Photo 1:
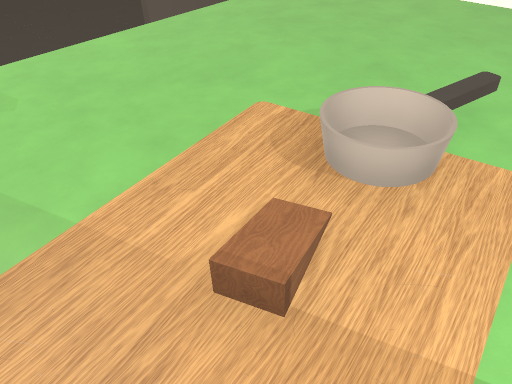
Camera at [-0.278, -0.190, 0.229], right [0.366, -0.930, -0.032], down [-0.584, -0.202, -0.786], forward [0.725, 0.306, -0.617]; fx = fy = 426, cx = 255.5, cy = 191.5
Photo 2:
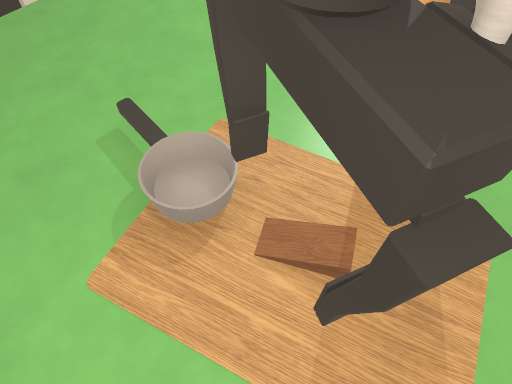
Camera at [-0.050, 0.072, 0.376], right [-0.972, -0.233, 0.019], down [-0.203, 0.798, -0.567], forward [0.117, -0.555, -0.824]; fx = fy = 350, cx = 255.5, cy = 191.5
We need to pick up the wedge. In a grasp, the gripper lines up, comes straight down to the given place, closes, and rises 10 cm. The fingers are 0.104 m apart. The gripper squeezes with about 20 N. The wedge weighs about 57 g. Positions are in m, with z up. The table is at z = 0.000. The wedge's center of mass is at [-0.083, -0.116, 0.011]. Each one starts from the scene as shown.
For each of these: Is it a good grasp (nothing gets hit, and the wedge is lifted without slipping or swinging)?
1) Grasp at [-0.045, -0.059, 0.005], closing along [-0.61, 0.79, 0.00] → No
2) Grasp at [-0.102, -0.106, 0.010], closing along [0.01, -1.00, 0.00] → Yes
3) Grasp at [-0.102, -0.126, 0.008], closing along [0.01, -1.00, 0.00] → Yes
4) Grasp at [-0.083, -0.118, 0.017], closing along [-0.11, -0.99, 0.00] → Yes
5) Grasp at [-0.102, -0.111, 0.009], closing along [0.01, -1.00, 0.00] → Yes
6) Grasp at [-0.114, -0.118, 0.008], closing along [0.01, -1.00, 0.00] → Yes
